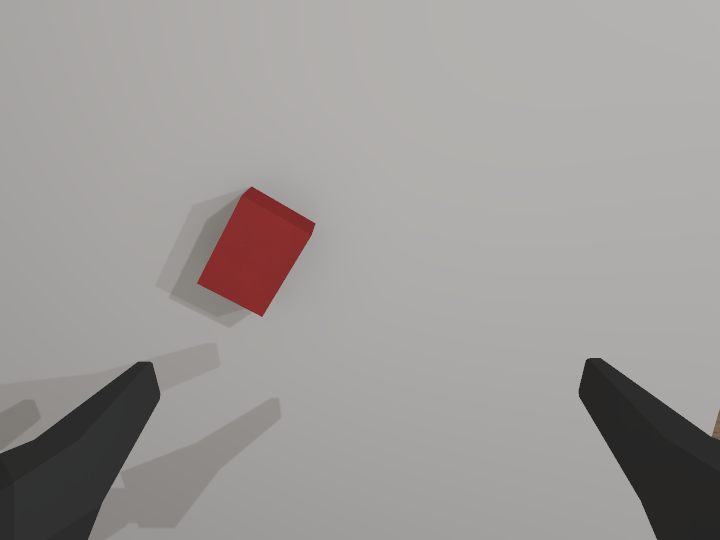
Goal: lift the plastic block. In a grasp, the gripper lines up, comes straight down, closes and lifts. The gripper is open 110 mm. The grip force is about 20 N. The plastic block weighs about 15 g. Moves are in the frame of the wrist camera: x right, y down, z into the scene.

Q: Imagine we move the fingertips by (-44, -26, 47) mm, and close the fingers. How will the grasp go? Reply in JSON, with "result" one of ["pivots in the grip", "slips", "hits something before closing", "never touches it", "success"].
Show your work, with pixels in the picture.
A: Open fingertips: (98, 276) and (394, 273)
Their height above the table: 22 mm
Way in: clear.
Between the pads: nothing. They close 7 mm short of it.
Answer: {"result": "never touches it"}

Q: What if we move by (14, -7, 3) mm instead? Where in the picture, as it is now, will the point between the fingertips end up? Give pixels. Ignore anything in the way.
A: (418, 348)

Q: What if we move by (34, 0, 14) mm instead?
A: (482, 365)

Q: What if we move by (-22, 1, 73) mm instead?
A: (313, 336)

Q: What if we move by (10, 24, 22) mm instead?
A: (399, 436)

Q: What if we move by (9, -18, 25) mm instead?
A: (395, 300)

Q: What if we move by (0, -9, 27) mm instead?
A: (366, 327)

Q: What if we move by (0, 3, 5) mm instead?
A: (367, 382)
